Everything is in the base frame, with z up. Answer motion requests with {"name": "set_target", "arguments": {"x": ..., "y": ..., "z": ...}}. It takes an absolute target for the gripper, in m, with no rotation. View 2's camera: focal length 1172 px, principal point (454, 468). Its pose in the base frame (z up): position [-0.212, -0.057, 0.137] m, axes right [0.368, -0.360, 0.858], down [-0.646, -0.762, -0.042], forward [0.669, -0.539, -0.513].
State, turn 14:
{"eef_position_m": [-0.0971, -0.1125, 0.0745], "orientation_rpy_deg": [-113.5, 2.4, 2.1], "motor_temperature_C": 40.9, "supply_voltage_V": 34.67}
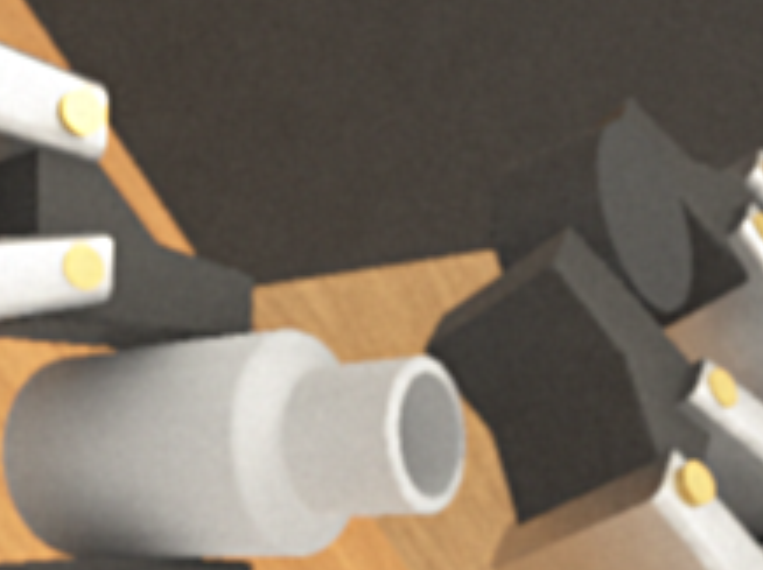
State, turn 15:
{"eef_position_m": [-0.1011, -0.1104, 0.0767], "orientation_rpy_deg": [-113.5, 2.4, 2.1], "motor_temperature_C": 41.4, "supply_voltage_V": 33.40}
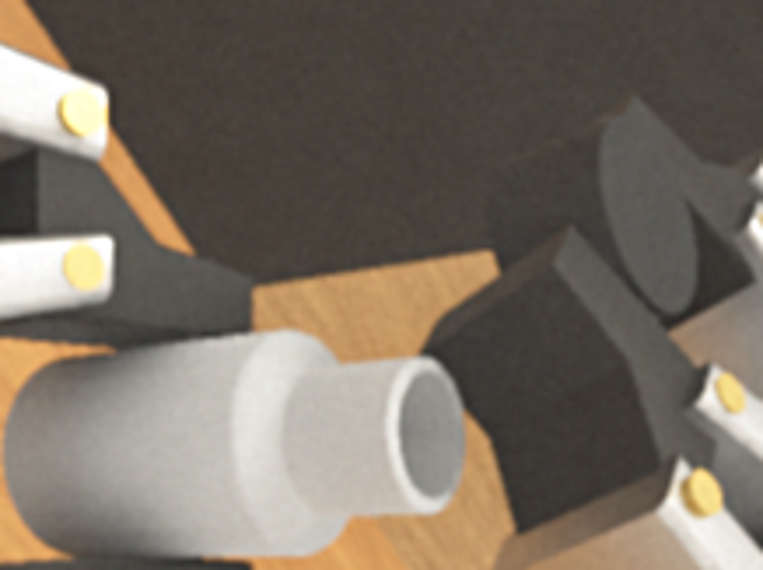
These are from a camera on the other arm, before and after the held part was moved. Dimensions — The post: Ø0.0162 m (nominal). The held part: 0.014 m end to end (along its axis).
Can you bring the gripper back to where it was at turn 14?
{"name": "set_target", "arguments": {"x": -0.0971, "y": -0.1125, "z": 0.0745}}
